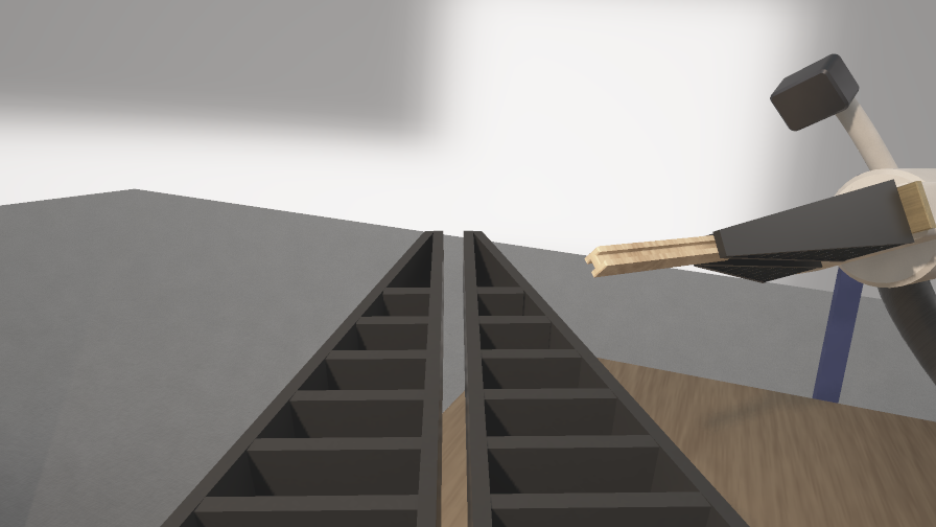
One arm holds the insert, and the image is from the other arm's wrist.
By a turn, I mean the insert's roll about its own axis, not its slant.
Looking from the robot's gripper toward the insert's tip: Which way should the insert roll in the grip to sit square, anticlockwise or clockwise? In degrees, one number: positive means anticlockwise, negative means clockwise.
17

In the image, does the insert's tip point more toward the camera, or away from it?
toward

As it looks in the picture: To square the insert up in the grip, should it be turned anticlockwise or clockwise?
clockwise
